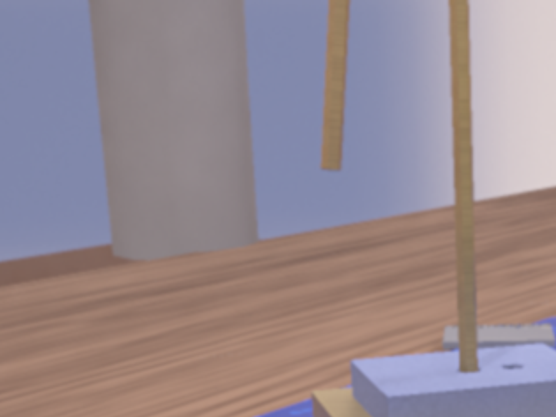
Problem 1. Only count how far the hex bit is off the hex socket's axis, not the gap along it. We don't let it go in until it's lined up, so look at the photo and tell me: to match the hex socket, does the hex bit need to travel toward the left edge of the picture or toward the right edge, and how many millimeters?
Toward the right edge, 30.0 mm
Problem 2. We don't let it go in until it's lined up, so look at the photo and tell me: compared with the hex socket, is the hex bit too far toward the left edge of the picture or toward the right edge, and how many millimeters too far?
Toward the left edge, 30.0 mm
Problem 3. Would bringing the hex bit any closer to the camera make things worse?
Yes
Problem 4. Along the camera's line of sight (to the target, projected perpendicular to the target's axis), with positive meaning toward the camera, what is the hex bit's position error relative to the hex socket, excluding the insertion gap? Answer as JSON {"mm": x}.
{"mm": 5.6}
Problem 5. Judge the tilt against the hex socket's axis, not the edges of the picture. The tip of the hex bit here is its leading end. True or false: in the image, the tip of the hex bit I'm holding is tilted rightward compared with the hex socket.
False
